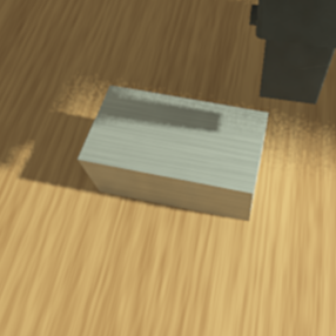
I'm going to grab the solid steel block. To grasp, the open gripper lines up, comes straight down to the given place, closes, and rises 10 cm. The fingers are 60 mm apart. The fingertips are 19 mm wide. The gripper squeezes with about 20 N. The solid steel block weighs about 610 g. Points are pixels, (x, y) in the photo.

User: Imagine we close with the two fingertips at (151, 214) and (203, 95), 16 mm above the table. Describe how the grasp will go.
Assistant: It's held firmly, and lifts cleanly.
